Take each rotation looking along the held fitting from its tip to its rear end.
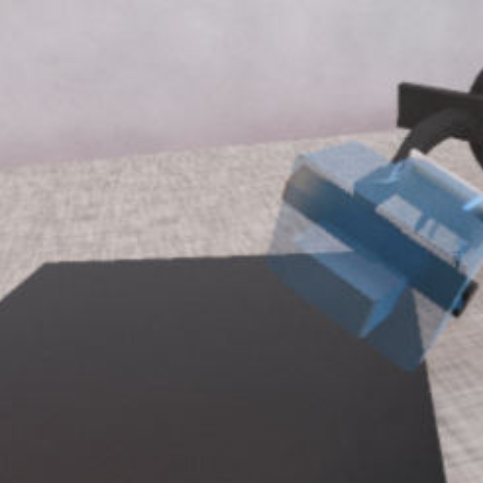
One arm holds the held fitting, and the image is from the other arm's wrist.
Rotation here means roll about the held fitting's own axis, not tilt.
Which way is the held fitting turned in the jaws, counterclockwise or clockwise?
Clockwise
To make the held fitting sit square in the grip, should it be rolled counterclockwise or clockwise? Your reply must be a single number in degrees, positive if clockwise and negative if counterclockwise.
-20
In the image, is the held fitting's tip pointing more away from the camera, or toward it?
Toward
